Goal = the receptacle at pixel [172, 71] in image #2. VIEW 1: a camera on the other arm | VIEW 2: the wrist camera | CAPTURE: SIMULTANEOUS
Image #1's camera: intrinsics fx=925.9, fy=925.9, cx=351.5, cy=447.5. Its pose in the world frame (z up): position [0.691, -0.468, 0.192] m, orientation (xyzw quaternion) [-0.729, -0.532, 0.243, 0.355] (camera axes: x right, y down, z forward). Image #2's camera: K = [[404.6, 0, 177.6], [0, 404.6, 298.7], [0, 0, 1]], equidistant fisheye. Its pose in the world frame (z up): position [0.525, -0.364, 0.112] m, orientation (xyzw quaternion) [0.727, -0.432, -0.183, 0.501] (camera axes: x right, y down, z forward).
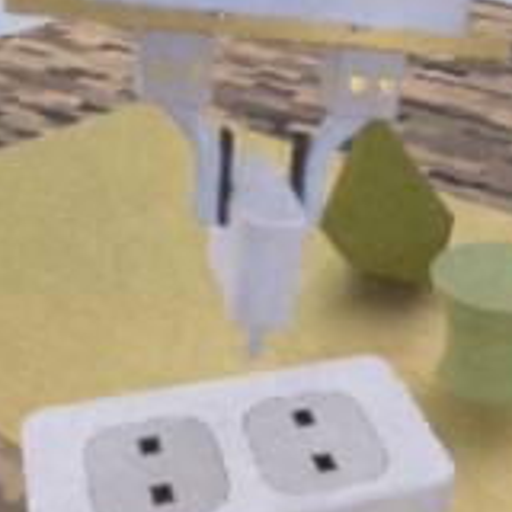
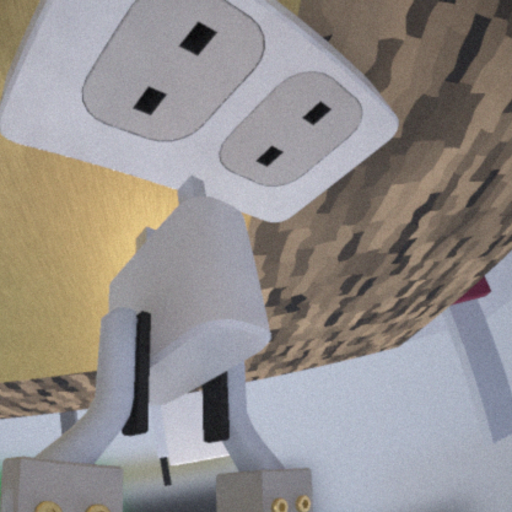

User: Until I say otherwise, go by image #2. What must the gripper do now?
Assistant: Tilt the held charger's rear end 4° right and 8° away from the camera, pivoting on its leading end. Shift the held charger 10.0 mm right and 30.4 mm towards the camera. Then push it straight in.
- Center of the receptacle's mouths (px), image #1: x=313, y=439
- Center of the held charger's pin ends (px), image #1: x=242, y=335
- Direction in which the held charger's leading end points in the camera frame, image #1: [-0.18, 0.76, 0.62]
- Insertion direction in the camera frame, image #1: [-0.02, 0.78, 0.63]
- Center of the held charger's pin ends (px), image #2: x=167, y=210
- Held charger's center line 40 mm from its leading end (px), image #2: x=177, y=339
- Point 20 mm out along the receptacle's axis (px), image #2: x=187, y=117
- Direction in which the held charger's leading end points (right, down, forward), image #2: [-0.07, -0.84, 0.54]
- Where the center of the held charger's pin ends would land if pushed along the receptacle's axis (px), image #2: x=156, y=159
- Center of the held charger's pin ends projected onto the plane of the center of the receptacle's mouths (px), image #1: x=245, y=392
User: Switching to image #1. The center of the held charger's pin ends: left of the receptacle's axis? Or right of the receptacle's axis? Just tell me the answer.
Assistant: Left
